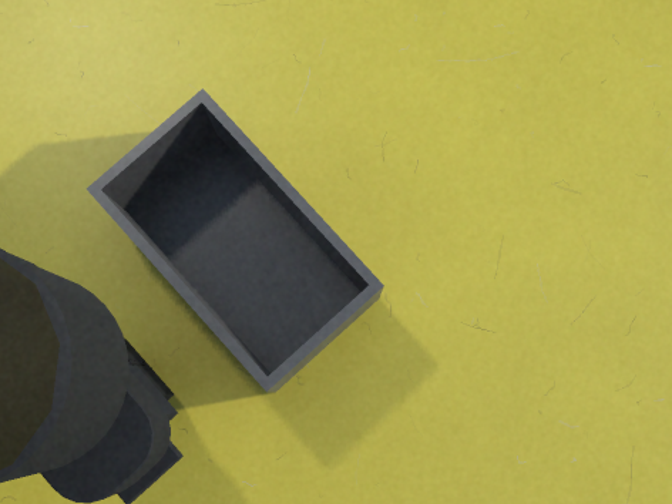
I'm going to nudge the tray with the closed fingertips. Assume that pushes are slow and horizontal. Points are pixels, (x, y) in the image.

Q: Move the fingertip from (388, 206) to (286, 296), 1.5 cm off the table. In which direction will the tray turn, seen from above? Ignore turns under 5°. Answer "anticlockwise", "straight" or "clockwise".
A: clockwise
